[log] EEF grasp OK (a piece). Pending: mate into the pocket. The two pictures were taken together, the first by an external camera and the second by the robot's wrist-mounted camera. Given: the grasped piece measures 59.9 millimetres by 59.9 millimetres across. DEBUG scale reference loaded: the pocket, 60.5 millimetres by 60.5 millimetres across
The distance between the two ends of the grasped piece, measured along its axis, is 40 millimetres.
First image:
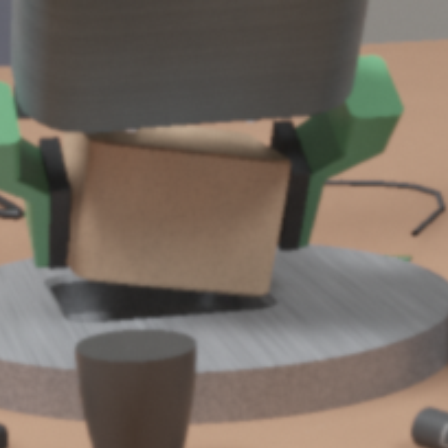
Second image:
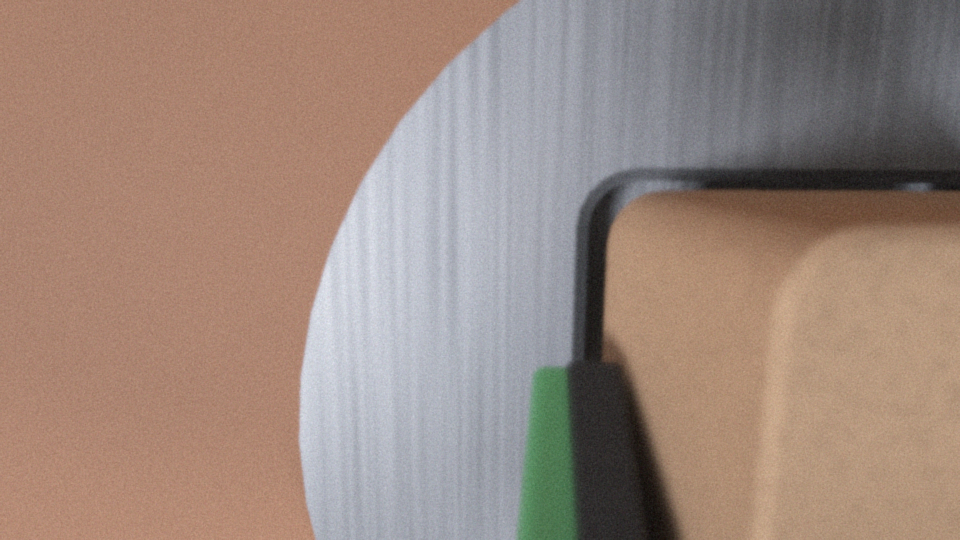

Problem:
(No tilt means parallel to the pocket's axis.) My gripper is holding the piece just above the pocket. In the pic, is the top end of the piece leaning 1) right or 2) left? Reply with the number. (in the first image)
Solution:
1

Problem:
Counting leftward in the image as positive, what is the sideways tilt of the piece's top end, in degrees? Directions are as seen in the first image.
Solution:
-10°

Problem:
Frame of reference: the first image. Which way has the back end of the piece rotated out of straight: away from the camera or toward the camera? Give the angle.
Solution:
Away from the camera, 2°
